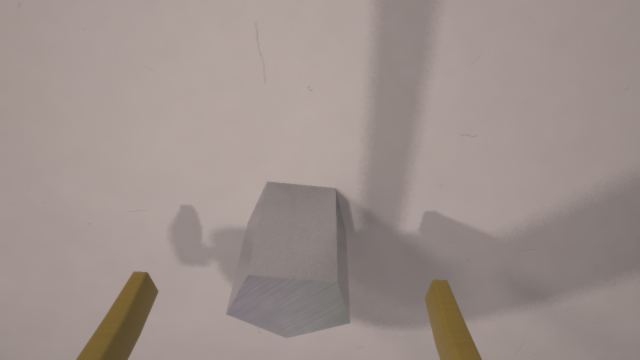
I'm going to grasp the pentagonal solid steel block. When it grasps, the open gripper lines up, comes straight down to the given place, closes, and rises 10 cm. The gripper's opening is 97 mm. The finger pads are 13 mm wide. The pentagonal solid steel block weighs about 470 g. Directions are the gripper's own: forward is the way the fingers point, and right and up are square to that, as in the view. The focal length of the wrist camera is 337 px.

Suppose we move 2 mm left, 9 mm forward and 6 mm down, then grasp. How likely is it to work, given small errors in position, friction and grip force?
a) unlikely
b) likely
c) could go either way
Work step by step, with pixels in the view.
Open fingertips: (162, 268) and (414, 275)
Their height above the table: 29 mm
Way in: clear.
The fingers overlap it by 15 mm from their tips.
Width at the pads: 44 mm
Once gripped, the pads press on it about 5° from head-on.
Weight: about 470 g
Center of mass: (294, 257), 1 mm horizontally from the middle of where it's gripped
The pads can hold that.
Answer: b

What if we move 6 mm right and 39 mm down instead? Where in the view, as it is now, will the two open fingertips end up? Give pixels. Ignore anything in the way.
(196, 332) and (422, 338)

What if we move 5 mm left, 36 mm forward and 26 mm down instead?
(188, 246) and (388, 251)
